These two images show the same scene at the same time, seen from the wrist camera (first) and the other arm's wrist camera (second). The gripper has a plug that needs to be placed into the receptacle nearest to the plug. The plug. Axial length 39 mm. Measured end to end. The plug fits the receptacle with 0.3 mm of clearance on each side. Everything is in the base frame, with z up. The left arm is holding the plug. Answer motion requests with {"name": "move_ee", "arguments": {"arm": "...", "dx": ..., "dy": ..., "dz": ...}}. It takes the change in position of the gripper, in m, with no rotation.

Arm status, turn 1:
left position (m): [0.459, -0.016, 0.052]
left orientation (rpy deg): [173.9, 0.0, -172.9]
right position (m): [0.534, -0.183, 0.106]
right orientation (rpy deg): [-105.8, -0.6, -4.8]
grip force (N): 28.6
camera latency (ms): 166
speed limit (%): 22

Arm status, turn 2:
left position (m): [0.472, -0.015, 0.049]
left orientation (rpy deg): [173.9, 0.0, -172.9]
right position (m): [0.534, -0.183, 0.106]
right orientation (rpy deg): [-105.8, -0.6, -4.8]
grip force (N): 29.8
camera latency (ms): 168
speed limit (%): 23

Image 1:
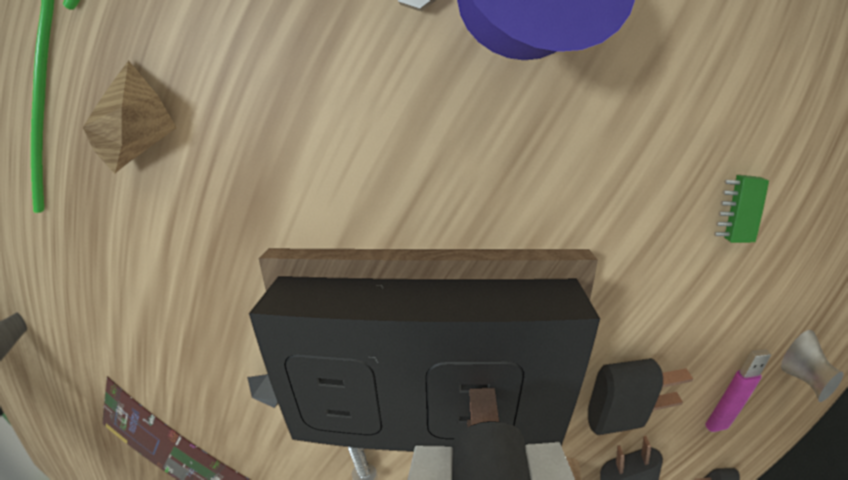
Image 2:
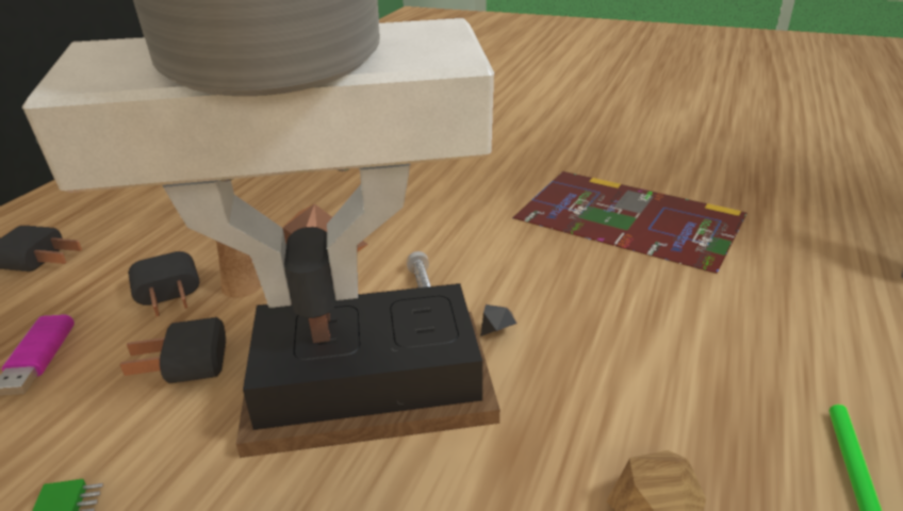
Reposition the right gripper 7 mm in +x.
{"name": "move_ee", "arguments": {"arm": "right", "dx": 0.007, "dy": 0.000, "dz": 0.000}}
